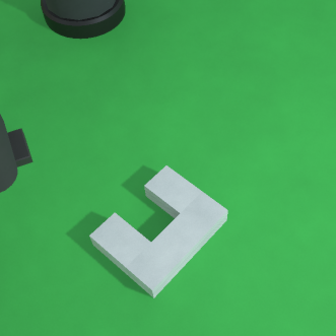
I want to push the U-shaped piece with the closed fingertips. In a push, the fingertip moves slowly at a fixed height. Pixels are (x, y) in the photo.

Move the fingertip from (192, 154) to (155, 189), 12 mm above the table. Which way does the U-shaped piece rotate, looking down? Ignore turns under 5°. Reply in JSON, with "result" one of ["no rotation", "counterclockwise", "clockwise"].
{"result": "counterclockwise"}
